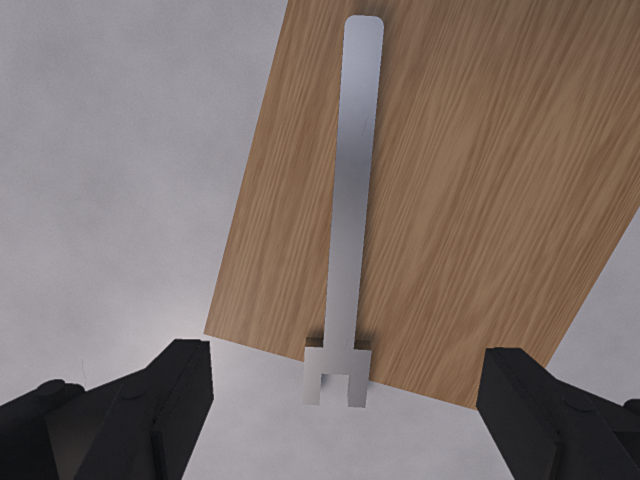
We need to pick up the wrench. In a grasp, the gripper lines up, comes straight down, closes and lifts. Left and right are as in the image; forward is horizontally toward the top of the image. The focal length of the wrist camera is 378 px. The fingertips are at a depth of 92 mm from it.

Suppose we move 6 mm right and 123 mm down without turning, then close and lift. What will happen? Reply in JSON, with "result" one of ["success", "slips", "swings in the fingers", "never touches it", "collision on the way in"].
{"result": "success"}
